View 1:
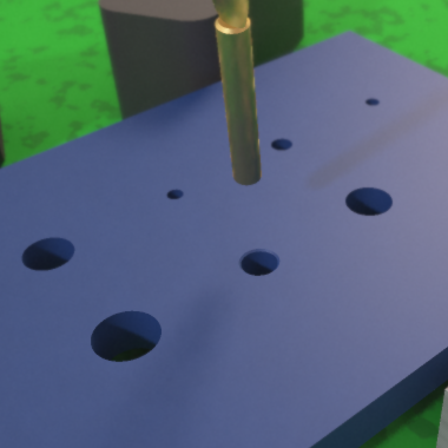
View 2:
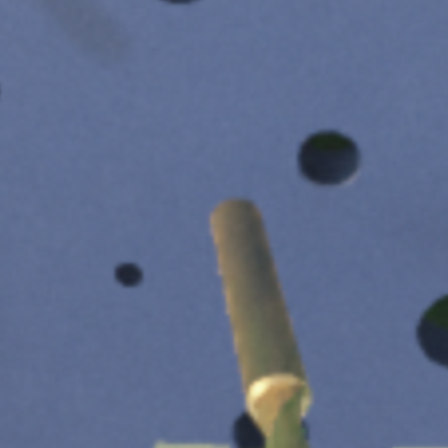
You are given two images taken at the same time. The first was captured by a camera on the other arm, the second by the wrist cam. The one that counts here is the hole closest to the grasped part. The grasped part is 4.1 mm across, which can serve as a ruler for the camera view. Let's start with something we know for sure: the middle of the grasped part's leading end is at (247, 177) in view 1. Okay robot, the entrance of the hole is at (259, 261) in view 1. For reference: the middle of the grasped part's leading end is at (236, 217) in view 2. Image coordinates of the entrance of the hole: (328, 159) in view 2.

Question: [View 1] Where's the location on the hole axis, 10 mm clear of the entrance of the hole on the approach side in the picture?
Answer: (254, 206)
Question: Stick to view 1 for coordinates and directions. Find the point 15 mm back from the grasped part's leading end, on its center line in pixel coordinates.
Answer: (239, 94)
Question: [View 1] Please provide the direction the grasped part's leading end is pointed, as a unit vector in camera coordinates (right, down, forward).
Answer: [-0.02, 0.60, 0.80]
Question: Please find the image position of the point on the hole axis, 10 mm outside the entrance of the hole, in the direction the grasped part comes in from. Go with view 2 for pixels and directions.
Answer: (326, 212)
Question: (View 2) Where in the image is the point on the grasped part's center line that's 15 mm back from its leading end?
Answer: (258, 314)
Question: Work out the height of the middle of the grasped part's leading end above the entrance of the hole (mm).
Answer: 10.0
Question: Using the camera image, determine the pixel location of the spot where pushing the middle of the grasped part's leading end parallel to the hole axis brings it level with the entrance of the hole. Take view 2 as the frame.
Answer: (246, 165)
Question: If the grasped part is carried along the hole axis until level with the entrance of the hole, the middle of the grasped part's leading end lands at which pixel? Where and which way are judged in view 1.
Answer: (252, 231)
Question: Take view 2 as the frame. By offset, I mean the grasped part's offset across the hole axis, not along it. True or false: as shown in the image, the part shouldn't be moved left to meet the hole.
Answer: True
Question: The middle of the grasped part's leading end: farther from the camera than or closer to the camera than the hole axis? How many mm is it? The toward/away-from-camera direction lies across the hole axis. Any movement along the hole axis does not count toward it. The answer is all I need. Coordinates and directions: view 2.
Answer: 1.5 mm farther
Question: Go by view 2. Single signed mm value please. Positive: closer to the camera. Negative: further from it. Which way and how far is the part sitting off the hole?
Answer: -1.5
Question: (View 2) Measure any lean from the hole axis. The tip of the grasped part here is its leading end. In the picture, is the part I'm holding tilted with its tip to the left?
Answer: Yes
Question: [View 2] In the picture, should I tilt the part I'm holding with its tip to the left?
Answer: No
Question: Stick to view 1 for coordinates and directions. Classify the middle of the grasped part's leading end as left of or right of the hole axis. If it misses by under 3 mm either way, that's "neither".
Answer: neither
